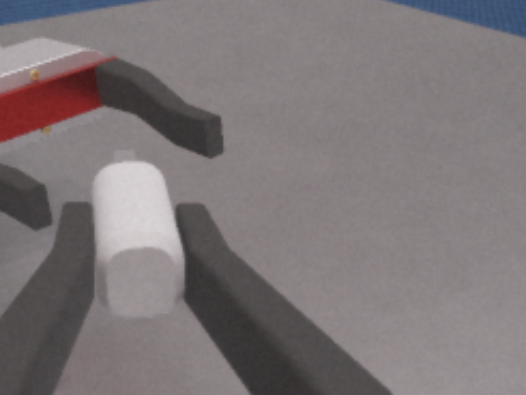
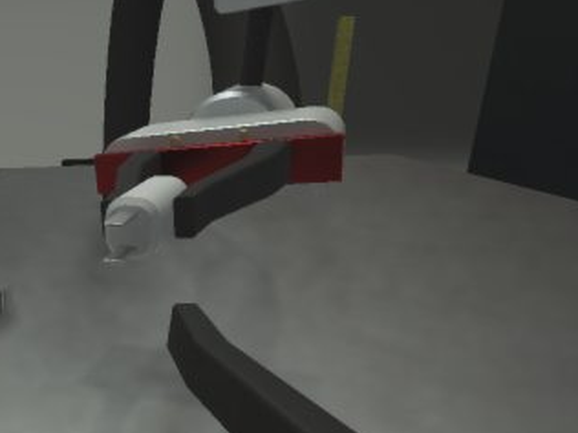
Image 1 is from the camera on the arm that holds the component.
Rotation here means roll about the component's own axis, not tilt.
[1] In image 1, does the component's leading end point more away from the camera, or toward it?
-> away
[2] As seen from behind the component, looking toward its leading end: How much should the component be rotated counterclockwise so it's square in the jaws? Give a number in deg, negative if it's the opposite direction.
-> -6
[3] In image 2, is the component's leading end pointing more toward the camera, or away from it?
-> toward
